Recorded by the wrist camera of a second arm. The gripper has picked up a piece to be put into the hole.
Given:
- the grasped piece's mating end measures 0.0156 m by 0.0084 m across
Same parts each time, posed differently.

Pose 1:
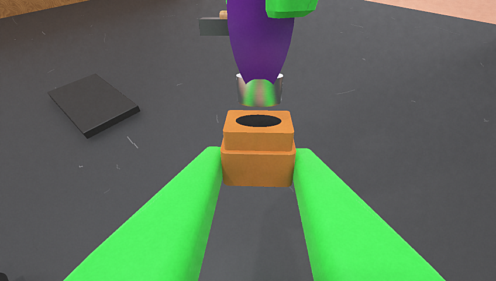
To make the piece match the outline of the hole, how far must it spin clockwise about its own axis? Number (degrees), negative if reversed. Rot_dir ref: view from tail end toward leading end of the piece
0
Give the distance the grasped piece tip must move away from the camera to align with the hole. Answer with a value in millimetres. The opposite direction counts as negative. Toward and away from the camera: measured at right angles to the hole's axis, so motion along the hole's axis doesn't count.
0.0
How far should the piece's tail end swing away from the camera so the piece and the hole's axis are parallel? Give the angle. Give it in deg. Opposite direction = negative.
0

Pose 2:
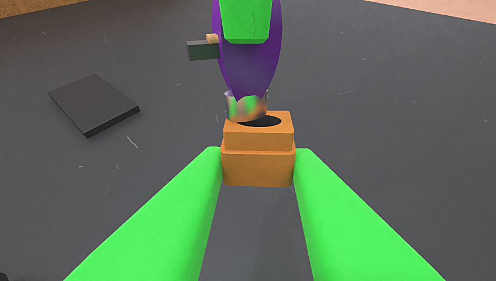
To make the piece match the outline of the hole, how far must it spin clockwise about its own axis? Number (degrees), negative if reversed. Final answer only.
20
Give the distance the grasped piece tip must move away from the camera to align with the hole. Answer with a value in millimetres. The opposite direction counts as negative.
-0.5
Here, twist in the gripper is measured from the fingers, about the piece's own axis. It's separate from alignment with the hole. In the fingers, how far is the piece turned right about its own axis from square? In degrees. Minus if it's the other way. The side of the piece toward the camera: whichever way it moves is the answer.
20
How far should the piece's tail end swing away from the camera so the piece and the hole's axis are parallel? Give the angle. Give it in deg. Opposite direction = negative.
0

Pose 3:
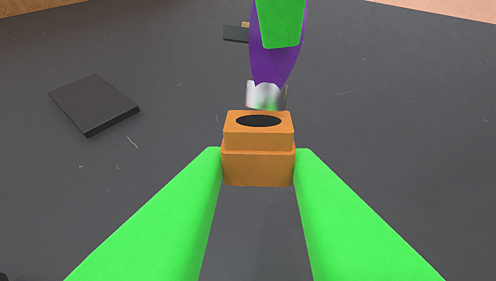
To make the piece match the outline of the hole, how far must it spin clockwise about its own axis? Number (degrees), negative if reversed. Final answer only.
0
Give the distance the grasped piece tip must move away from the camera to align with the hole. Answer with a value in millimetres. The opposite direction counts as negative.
-3.8
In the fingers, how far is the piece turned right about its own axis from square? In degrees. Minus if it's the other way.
-5
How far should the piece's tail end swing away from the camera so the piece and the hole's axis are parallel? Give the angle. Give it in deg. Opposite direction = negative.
-18

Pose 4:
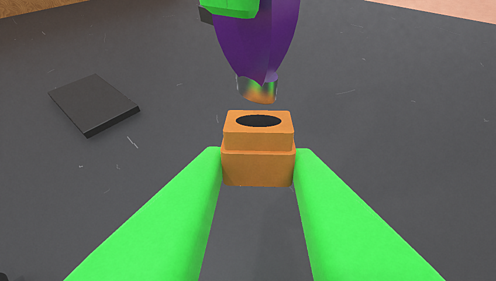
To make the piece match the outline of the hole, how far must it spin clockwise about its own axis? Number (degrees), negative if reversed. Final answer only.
-33
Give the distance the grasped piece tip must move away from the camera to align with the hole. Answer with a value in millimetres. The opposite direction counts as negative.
-1.3
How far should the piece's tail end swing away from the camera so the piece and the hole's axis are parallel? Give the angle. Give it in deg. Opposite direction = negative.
20

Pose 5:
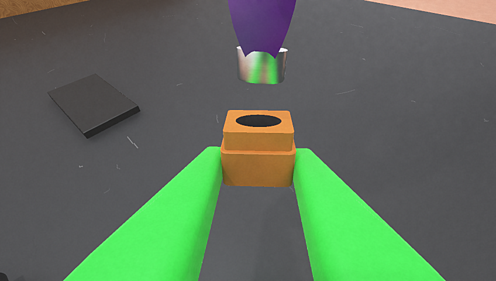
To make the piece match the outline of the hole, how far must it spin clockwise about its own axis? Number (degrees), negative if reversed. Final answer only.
-7
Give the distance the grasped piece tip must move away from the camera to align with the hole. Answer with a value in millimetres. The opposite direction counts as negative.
1.9
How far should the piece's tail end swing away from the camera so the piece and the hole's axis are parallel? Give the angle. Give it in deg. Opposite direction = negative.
0

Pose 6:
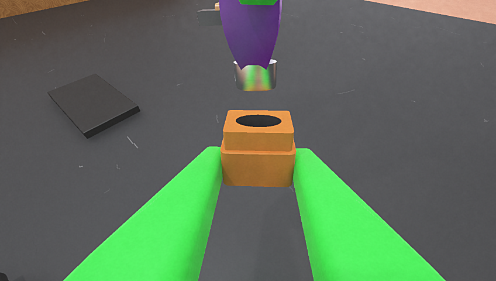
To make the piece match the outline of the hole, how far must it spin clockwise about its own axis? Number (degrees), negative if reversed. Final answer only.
-7
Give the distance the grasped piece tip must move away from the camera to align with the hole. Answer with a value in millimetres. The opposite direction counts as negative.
-9.2
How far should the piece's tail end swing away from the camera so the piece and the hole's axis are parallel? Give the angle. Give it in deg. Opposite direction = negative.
1

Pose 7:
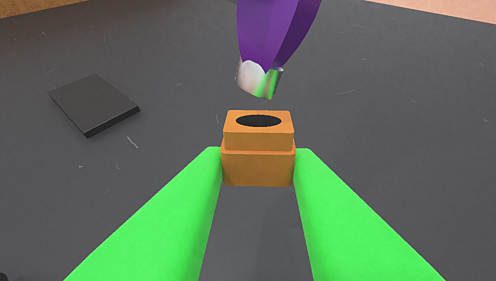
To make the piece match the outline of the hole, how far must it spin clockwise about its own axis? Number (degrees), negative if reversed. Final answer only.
-34
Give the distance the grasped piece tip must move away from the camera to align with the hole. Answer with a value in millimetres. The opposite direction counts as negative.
2.3
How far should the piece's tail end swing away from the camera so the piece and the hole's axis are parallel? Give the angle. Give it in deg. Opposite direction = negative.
0

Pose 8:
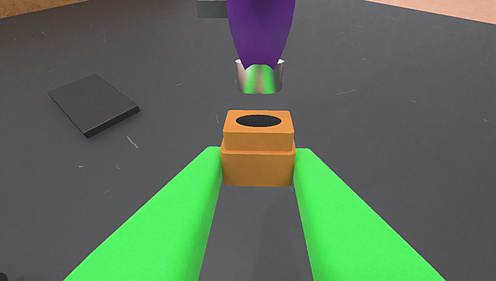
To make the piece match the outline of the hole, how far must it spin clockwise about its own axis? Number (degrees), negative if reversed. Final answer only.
0
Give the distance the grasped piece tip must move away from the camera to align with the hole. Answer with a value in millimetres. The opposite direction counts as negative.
0.0
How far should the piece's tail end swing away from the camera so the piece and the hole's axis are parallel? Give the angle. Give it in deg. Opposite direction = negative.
0
